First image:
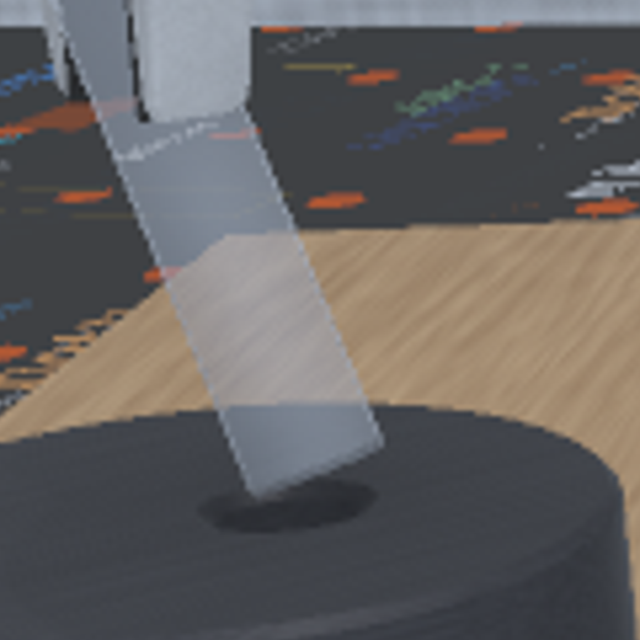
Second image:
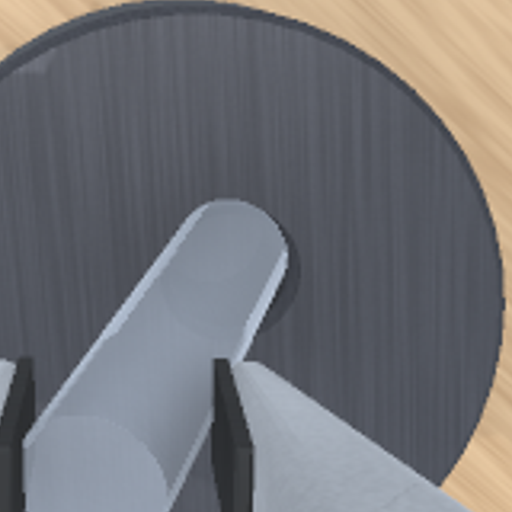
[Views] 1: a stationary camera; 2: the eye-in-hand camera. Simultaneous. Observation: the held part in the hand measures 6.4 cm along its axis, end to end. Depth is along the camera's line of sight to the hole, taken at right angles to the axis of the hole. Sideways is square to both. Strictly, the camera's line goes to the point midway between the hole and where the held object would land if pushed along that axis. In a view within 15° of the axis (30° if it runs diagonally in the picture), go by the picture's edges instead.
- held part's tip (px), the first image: (319,473)
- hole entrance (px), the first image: (287,505)
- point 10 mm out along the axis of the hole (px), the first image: (277,420)
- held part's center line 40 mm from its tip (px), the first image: (186,150)
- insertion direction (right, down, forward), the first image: [0.12, 0.98, 0.12]
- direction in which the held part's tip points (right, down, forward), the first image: [0.37, 0.92, -0.16]
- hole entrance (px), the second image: (230,274)
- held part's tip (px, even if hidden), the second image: (233,249)
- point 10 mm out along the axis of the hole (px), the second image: (239,291)
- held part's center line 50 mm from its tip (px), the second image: (131,418)
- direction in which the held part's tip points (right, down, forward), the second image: [0.28, -0.40, 0.88]
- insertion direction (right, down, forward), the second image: [-0.07, -0.26, 0.96]
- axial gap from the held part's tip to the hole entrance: 2.9 mm
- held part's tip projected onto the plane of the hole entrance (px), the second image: (230,245)
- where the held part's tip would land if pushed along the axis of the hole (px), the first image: (322,498)
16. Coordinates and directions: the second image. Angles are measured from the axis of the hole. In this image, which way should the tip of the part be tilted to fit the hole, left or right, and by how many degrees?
Left, 22 degrees
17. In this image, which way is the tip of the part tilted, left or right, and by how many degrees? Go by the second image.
Right, 22 degrees
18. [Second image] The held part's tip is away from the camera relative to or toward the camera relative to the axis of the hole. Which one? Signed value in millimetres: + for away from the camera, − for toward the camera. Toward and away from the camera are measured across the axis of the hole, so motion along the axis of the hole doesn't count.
-3.9
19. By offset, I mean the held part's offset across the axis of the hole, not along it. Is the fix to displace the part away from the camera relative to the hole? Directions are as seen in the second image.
Yes
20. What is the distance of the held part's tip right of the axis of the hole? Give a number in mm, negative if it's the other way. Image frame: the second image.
2.0
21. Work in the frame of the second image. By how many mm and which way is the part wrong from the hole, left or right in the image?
2.0 mm right
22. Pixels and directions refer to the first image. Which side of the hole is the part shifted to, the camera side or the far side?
The far side, 1.7 mm.
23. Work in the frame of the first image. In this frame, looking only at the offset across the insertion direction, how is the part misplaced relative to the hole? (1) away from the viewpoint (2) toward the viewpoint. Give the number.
1
